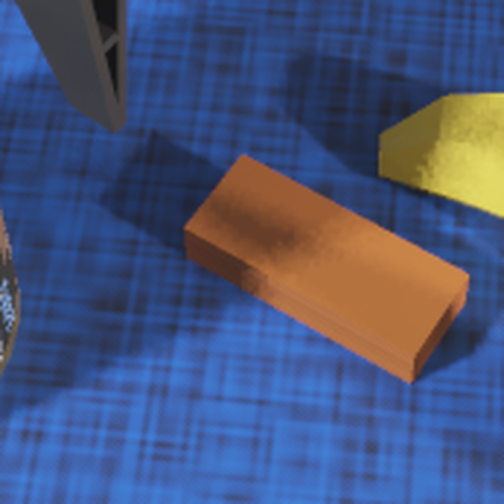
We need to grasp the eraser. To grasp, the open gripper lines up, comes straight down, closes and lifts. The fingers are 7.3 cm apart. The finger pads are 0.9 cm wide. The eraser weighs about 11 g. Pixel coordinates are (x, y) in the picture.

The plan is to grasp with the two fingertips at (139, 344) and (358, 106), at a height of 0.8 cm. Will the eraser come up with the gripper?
Yes.
